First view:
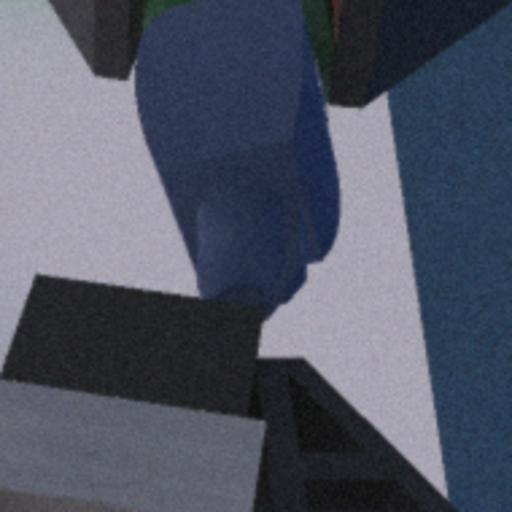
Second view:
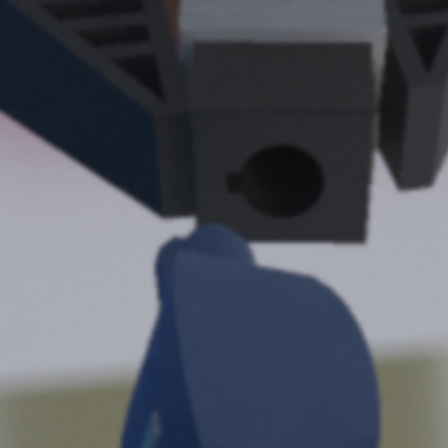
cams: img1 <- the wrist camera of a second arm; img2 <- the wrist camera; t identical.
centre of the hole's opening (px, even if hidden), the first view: [147, 354]
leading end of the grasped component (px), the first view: [243, 306]
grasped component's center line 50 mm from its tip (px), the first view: [241, 17]
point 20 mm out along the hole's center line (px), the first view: [183, 212]
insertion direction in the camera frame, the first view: [-0.20, 0.77, -0.61]
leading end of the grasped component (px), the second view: [209, 248]
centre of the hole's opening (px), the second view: [282, 182]
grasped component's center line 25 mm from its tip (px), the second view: [236, 414]
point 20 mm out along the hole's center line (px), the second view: [282, 302]
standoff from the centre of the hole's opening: 9 mm
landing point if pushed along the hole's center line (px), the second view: [212, 194]
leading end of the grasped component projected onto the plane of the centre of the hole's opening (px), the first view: [230, 378]

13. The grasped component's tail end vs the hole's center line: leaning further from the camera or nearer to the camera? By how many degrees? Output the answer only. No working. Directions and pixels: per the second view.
nearer, 1°

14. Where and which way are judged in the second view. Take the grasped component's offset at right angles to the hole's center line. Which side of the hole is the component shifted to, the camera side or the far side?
The far side, 2 mm.

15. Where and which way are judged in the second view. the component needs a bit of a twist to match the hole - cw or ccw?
ccw

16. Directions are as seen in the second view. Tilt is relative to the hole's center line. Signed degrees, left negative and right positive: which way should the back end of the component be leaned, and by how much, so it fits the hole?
-8°
